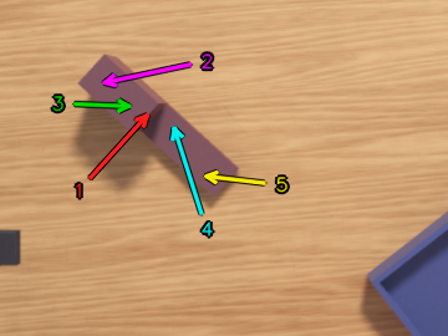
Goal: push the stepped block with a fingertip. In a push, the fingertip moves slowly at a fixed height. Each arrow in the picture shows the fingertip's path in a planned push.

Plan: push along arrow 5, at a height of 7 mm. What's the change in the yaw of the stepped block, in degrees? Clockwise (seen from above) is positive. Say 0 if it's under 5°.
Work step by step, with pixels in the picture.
The push goes from (264, 182) to (206, 176).
In the picture, it goes mostly left.
The center of mass is at (140, 107).
The push's line passes below the center of mass.
Pushing left, below the center of mass, turns it clockwise.
Answer: 9
